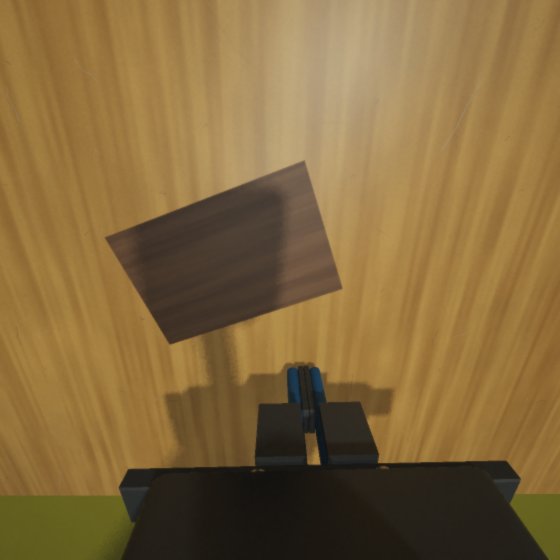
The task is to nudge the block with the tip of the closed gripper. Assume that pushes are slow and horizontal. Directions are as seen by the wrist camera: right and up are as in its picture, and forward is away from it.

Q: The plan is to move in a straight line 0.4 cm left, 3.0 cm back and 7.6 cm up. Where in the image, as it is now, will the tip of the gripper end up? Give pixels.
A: (300, 190)

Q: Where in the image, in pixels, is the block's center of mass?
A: (239, 243)

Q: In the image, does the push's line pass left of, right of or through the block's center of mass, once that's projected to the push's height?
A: Right of it

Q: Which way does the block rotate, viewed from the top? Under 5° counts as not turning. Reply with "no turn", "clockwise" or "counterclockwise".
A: counterclockwise
